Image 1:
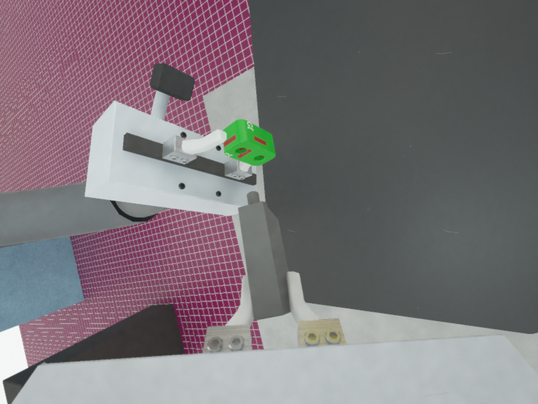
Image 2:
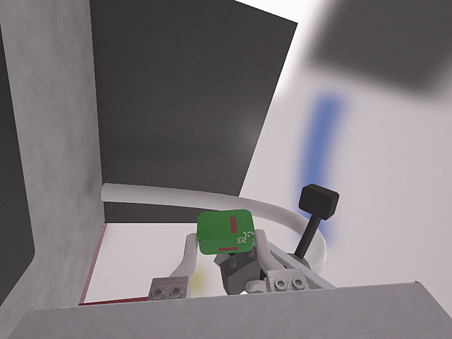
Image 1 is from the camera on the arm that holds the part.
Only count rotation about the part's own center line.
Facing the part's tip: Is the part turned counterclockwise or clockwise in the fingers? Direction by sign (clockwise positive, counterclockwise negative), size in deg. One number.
14
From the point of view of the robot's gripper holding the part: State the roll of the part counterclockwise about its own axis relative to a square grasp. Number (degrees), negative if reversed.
14
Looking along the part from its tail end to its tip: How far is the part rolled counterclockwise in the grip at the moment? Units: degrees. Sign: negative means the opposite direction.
14
